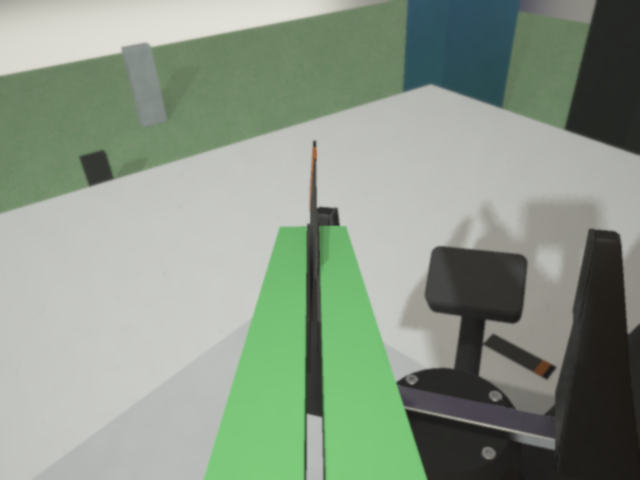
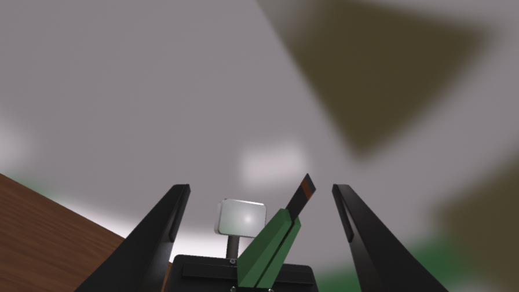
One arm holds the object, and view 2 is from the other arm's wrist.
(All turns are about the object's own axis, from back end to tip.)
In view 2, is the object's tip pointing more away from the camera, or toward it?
Toward
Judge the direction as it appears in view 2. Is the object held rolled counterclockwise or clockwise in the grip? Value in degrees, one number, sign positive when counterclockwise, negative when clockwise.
+4
